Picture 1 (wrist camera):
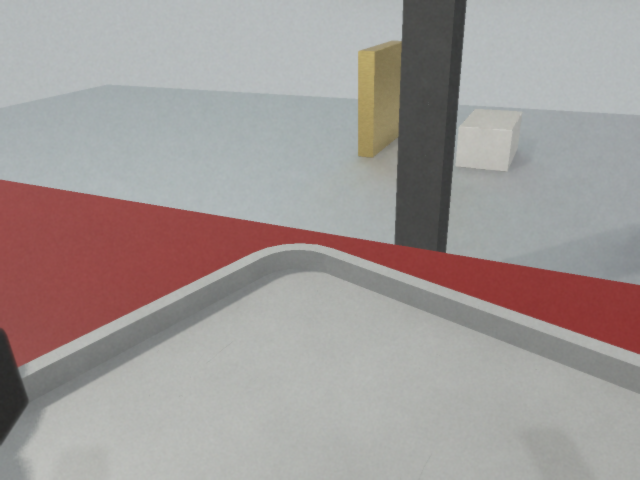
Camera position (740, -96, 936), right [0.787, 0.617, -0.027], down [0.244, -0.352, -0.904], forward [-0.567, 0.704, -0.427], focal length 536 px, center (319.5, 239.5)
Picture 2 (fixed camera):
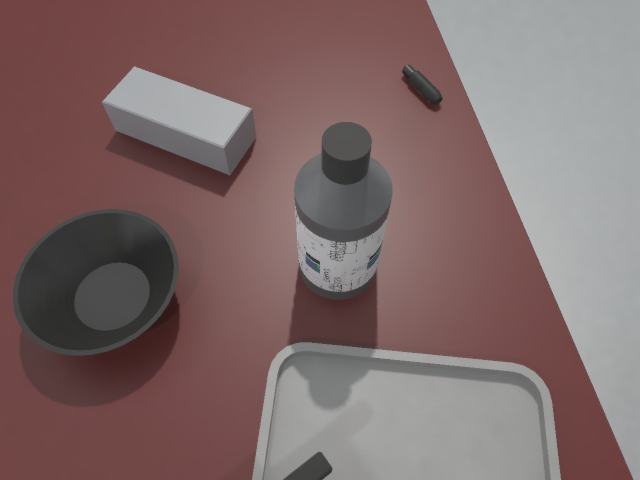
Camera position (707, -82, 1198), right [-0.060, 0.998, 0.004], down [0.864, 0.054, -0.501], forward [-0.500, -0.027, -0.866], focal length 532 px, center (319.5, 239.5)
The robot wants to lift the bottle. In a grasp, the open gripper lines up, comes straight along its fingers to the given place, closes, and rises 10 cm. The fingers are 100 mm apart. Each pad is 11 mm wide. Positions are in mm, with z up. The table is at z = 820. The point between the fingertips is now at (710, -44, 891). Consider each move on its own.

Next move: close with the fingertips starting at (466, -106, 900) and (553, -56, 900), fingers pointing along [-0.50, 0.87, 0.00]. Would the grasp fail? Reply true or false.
false

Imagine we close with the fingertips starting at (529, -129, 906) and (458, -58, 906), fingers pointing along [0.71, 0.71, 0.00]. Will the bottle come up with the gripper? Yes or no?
No

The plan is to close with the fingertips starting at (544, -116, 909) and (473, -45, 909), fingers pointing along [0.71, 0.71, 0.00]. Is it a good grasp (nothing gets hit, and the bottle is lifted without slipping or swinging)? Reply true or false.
true

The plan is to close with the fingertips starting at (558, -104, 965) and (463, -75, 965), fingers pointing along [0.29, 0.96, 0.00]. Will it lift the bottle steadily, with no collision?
No.

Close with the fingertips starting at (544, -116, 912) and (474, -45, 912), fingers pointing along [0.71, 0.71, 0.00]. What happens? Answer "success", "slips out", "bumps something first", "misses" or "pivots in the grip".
success
